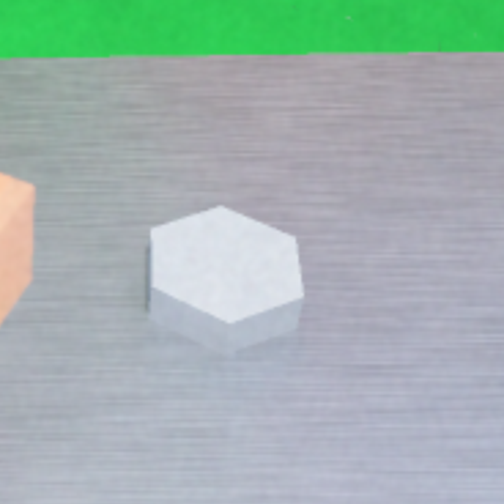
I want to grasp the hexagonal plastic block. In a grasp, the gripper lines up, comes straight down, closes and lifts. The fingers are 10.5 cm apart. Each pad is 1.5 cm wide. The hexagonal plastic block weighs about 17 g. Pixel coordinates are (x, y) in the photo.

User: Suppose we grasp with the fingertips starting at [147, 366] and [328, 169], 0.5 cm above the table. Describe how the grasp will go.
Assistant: It's held firmly, and lifts cleanly.
